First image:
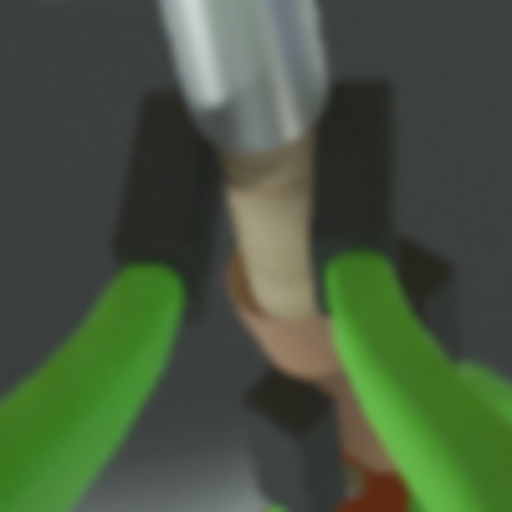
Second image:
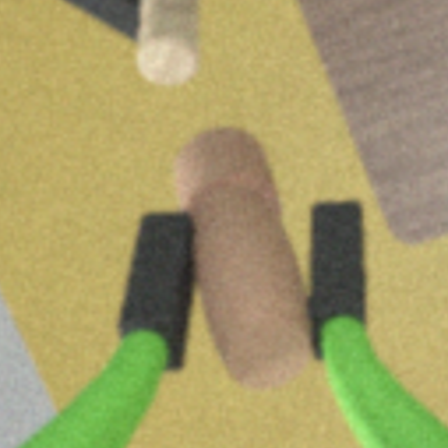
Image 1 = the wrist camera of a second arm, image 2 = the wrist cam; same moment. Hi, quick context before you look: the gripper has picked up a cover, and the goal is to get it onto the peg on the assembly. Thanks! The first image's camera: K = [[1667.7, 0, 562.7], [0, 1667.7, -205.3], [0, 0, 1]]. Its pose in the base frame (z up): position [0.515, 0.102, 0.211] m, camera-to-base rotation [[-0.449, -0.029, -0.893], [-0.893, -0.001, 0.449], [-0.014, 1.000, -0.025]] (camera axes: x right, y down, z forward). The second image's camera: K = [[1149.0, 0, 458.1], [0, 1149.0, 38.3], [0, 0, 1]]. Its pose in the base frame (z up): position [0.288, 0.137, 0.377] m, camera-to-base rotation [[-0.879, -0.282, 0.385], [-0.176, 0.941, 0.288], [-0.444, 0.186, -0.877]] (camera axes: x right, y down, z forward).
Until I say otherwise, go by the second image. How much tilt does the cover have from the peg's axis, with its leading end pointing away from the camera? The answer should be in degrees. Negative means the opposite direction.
+10

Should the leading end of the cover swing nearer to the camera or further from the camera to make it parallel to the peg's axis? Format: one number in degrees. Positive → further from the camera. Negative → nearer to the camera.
-10

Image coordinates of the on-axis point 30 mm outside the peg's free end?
(162, 213)

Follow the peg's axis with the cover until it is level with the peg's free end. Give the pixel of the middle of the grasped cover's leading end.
(219, 109)

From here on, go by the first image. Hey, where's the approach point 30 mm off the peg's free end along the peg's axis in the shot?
(333, 438)

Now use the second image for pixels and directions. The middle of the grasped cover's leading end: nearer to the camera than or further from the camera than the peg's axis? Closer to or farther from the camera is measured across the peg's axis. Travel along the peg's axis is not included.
Further

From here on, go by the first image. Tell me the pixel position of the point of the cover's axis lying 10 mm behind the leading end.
(316, 310)

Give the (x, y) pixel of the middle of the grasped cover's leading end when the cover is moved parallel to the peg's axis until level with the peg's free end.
(270, 192)

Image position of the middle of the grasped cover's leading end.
(285, 262)

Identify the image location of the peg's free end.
(300, 283)

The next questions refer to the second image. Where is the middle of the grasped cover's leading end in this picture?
(220, 165)

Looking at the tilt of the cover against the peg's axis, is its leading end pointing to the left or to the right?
Left

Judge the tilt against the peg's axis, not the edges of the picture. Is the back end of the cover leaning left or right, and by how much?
Right, 7°

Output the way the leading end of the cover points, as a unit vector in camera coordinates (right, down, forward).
[-0.31, -0.43, 0.85]

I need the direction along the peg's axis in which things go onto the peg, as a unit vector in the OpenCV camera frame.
[-0.18, -0.58, 0.79]

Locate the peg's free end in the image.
(168, 64)

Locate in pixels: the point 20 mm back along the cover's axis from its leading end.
(242, 251)
